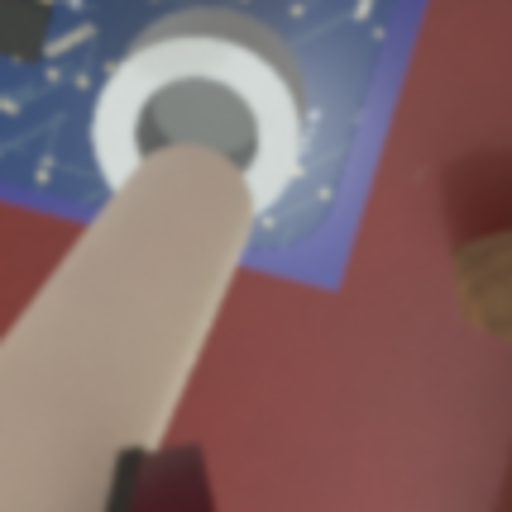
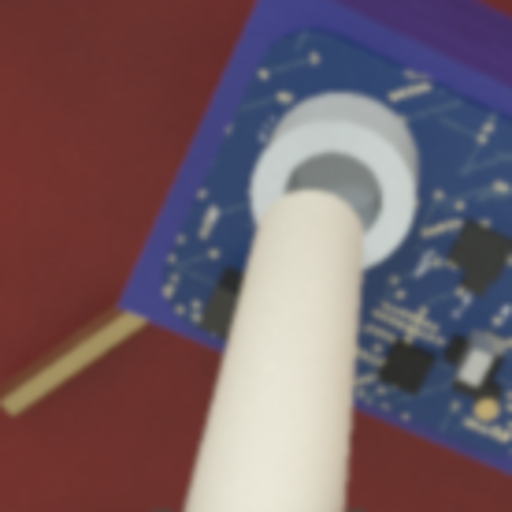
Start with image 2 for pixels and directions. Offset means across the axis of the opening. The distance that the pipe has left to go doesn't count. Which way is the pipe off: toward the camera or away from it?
Toward the camera, 1.6 mm.

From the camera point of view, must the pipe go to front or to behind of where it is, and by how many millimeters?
To behind, 1.6 mm

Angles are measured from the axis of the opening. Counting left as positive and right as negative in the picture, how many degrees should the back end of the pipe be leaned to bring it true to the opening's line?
4°

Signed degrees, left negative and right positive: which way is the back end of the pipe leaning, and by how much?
+4°

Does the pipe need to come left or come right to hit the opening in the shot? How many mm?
Right, 1.5 mm

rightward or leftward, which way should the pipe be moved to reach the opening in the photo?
rightward

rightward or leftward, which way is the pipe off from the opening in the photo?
leftward

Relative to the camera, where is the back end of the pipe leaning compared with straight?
Away from the camera

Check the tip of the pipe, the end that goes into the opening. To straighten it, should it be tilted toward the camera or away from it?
Away from it

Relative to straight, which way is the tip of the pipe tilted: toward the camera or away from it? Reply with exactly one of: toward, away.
toward
